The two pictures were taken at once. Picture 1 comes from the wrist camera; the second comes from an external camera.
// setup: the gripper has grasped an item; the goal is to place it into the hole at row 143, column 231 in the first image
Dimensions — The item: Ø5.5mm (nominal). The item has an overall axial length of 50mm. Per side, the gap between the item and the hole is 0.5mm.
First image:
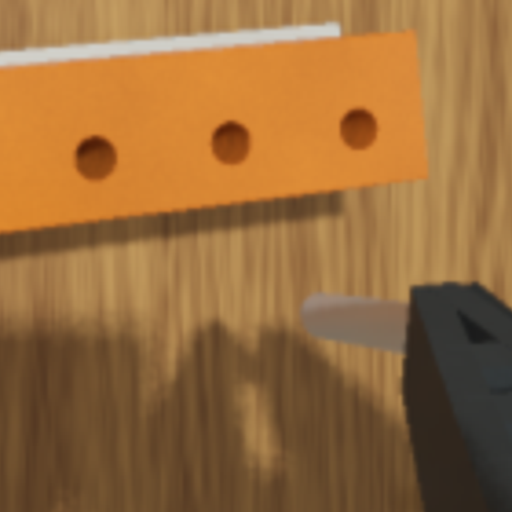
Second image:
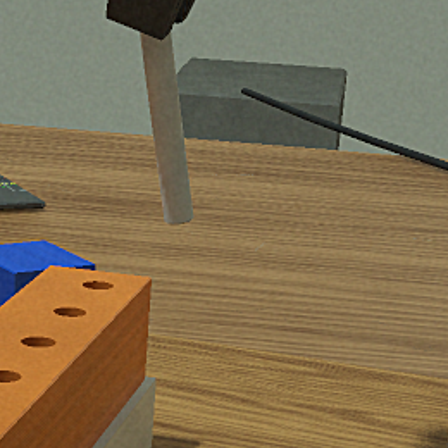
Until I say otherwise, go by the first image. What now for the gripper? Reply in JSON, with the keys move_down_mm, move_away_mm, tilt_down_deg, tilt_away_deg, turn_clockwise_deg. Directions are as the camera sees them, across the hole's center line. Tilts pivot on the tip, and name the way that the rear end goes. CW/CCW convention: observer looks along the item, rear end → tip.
{"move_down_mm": -19.1, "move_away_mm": -6.3, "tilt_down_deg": 7, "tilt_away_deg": 10, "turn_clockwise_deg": 0}
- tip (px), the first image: [320, 315]
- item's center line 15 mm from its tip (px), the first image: [380, 324]
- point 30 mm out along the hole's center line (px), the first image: [358, 160]
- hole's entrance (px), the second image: [70, 312]
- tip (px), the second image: [179, 220]
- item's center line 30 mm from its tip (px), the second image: [158, 57]
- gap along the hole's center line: 20.1 mm
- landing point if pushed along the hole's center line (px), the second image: [171, 325]
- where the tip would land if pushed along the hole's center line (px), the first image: [239, 283]
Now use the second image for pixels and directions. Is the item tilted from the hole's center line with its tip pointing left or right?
right
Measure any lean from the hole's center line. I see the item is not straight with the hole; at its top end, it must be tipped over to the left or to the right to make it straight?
It must be tipped to the right.
